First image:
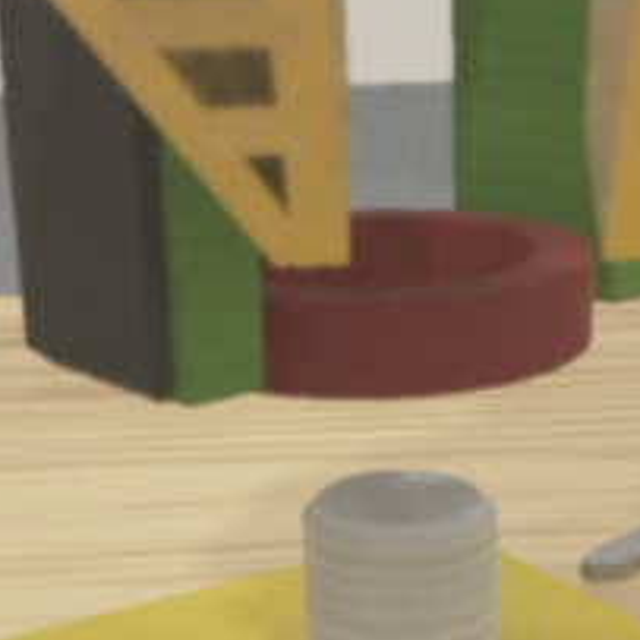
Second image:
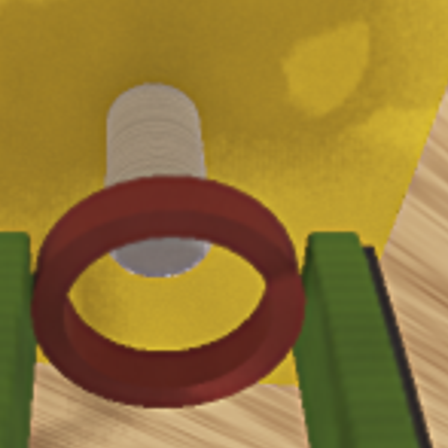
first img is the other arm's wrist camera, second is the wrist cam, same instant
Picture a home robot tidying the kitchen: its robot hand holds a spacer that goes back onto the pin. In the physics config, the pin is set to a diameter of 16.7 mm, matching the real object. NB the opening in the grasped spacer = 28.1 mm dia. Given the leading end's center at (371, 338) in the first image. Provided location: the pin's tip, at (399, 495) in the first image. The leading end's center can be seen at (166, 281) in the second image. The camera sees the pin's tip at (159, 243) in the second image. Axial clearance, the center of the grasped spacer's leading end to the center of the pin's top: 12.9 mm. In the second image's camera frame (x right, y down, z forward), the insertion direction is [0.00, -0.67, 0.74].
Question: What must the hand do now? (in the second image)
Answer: It's lined up and straight, so slide it straight on.
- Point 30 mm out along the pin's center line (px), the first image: (393, 139)
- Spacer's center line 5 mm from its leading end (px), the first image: (370, 280)
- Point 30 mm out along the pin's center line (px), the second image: (166, 391)
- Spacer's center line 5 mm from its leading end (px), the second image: (168, 305)
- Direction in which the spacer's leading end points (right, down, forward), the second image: [0.00, -0.67, 0.74]
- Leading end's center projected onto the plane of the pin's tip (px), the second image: (163, 223)
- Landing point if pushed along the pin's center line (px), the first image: (374, 483)

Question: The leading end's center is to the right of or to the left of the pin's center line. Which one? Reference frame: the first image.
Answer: Left

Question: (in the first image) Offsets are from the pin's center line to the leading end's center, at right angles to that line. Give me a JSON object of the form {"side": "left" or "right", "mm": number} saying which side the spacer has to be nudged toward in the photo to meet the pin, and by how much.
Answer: {"side": "right", "mm": 2.1}

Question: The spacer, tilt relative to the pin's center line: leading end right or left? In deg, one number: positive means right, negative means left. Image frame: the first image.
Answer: 0.0
